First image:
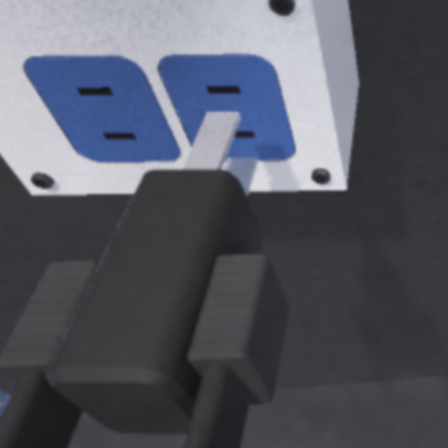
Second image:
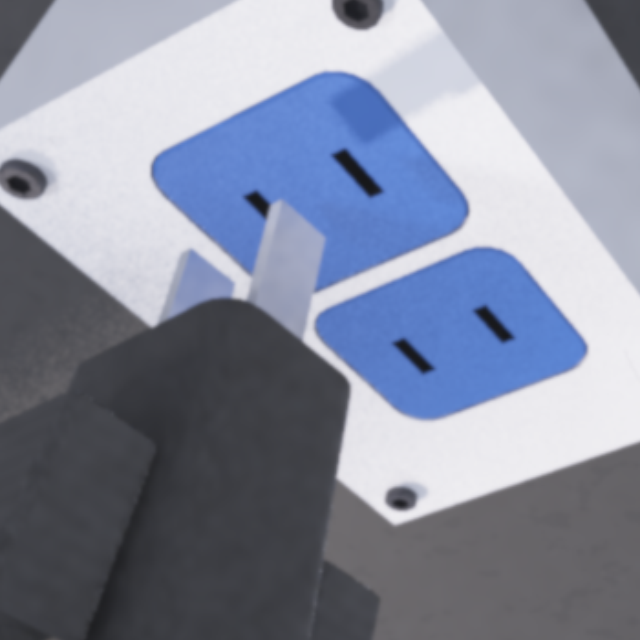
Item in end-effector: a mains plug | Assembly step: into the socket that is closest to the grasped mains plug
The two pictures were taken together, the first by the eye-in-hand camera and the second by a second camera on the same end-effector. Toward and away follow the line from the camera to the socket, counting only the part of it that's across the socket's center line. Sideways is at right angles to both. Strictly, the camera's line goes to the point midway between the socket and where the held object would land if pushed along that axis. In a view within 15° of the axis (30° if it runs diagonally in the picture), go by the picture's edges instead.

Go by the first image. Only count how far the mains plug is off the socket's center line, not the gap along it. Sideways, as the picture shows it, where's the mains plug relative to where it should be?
Too far right

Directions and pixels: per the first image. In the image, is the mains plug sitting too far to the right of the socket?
Yes

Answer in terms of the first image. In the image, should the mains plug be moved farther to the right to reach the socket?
No

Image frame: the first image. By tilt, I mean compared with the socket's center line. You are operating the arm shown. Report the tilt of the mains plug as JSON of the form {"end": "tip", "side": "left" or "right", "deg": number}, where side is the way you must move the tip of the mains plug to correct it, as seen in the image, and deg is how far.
{"end": "tip", "side": "left", "deg": 2.0}

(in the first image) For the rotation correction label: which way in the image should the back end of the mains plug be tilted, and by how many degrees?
Right, 2.0°

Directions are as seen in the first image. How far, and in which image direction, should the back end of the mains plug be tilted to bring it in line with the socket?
2.0° to the right

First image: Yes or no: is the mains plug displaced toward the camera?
Yes

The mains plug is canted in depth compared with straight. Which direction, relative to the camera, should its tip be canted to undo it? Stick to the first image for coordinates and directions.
Away from the camera

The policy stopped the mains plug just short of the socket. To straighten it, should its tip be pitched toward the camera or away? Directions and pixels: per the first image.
Its tip should be pitched away from the camera.

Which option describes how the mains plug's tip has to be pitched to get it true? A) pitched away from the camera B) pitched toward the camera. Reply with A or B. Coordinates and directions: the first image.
A

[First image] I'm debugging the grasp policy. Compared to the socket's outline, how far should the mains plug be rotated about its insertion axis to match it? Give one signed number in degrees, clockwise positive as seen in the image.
1.9°

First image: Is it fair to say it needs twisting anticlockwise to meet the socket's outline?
No
